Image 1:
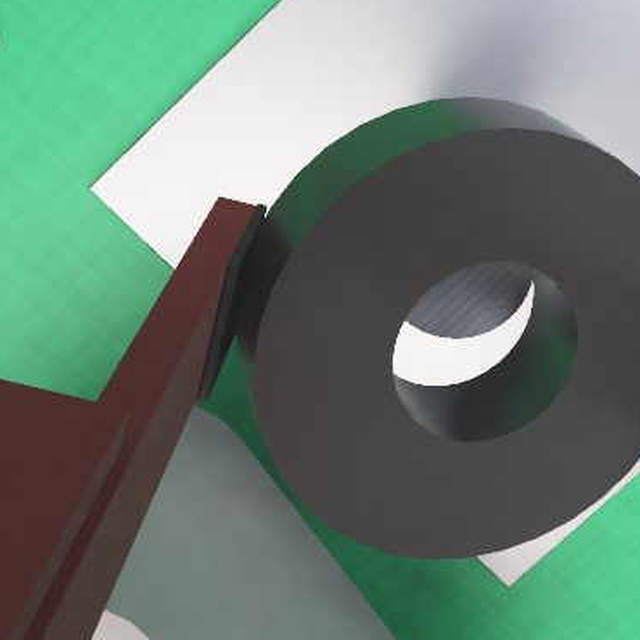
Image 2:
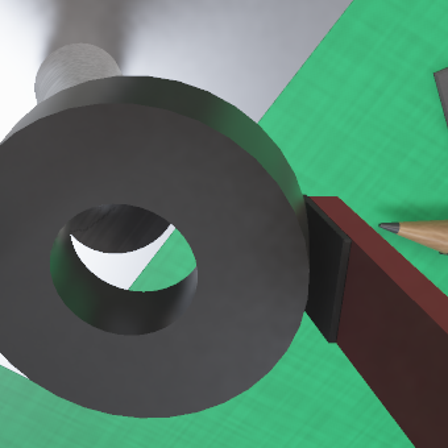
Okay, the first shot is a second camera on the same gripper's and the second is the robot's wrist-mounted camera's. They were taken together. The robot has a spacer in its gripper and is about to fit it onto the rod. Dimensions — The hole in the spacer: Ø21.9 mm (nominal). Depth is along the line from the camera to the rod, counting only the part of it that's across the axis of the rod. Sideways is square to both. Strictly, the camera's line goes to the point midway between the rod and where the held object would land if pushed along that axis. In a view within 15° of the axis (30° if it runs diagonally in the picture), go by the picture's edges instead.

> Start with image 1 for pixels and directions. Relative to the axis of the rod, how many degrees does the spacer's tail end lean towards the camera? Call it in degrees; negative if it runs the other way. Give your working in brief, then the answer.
Leading end at [449, 303]
10 mm back along its center line: [476, 338]
If it were straight, that would be at [450, 333]
The difference has a component of 7.5 px farther from the camera
At about 8.34 px/mm, that's 7.5 / 8.34 = 0.9 mm
Its tail end leans asin(0.9 / 10) = 5° that way, so its leading end points closer to the camera
Final answer: -5

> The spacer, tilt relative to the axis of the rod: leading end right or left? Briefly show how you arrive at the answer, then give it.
Leading end at [449, 303]
10 mm back along its center line: [476, 338]
If it were straight, that would be at [450, 333]
The difference has a component of 26.7 px right
At about 8.79 px/mm, that's 26.7 / 8.79 = 3.0 mm
Its tail end leans asin(3.0 / 10) = 17° that way, so its leading end points left
Final answer: Left

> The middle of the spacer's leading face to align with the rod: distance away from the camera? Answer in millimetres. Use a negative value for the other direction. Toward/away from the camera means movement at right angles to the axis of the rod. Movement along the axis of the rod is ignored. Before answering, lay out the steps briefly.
Image 1: leading end at [449, 303], rod at [456, 264]
Image 2: leading end at [136, 231], rod at [119, 201]
Let g be the gap along the axis, d the offset away from image 1's camera, and s the offset to the right in image 1
s ≈ -0.9 mm
In image 1 it looks 4.7 mm out along the axis: 0.3 g + 0.95 d + 0.01 s = 4.7
In image 2 it looks 5.5 mm out along the axis: 0.45 g - 0.89 d - 0.09 s = 5.5
Solving: g = 13.4 mm, d = 0.7 mm
Final answer: -0.7
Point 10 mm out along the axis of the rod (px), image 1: [456, 288]
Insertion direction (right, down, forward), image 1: [-0.01, -0.19, 0.98]
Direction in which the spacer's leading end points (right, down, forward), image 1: [-0.32, -0.26, 0.91]
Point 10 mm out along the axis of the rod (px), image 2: [128, 227]
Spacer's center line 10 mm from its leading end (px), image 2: [126, 260]
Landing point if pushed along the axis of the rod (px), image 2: [123, 196]
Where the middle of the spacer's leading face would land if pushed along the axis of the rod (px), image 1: [449, 269]
